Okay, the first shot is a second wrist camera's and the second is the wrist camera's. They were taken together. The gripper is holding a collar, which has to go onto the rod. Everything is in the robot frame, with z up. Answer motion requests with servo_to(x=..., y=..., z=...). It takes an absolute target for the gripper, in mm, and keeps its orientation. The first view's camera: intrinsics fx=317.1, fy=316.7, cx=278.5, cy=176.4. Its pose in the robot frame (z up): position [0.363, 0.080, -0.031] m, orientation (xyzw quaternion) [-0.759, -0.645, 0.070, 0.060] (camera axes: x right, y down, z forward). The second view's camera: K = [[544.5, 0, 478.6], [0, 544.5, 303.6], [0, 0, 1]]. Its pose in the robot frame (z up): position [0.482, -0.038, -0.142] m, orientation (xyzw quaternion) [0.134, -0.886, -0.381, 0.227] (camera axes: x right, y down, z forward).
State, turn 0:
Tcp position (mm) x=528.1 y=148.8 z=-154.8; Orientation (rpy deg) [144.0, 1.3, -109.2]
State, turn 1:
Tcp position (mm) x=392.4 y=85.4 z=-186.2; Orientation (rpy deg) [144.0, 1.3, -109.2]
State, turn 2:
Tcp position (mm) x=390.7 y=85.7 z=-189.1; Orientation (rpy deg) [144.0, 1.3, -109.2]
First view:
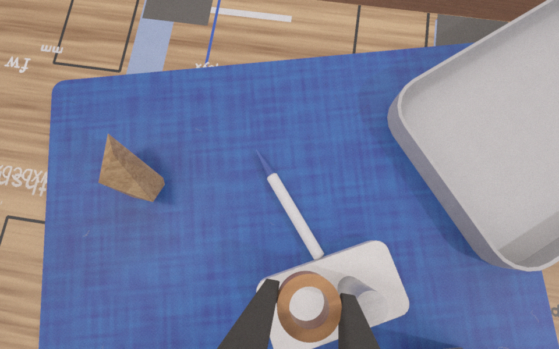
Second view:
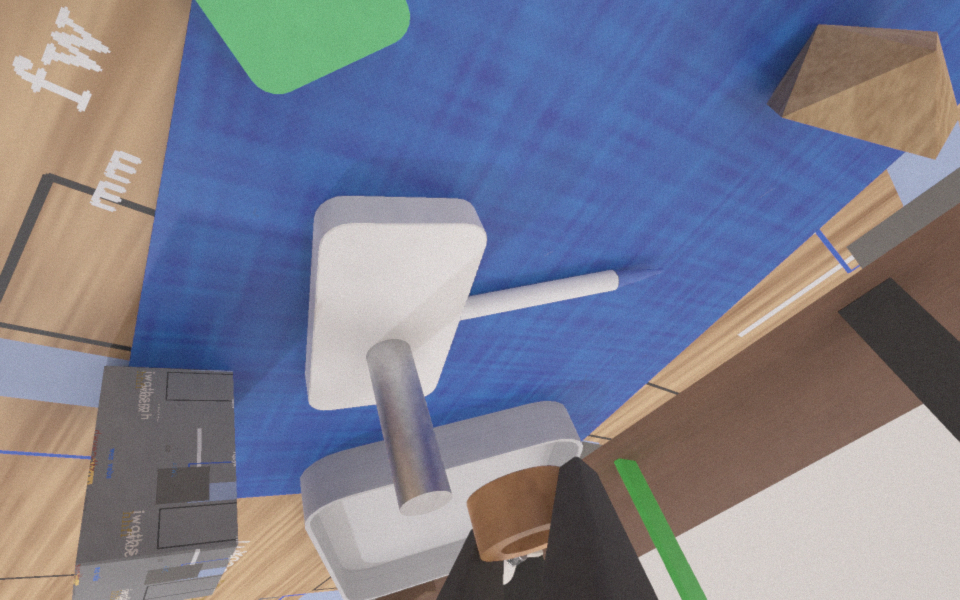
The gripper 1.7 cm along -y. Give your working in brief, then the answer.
Now at x=390.7 y=85.7 z=-189.1
Move by x=0.0 y=-17.0 z=0.0
x: 390.7 + 0.0 = 390.7
y: 85.7 - 17.0 = 68.7
z: -189.1 + 0.0 = -189.1
Answer: servo_to(x=390.7, y=68.7, z=-189.1)
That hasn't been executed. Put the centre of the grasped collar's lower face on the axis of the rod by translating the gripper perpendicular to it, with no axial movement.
servo_to(x=401.5, y=118.9, z=-189.1)
